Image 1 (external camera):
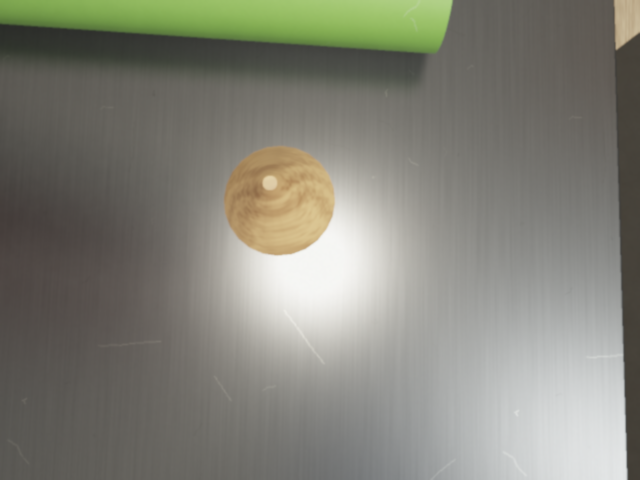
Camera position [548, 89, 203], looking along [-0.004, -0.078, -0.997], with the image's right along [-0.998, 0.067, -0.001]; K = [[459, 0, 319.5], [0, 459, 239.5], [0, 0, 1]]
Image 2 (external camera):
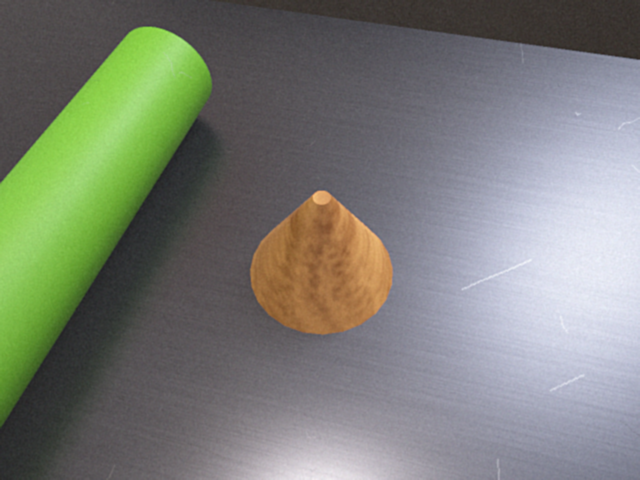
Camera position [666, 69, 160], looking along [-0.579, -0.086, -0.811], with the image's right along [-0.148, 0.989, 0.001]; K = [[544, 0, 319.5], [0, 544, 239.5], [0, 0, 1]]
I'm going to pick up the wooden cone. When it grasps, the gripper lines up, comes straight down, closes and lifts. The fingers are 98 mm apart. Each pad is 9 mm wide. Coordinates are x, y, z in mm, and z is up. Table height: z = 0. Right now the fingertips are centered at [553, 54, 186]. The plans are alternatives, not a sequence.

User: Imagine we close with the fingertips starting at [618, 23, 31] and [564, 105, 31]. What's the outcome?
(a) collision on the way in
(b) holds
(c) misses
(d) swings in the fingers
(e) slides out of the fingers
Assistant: c

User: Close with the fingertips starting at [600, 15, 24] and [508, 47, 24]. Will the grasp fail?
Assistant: Yes.

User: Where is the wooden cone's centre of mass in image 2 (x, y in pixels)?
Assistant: [321, 251]
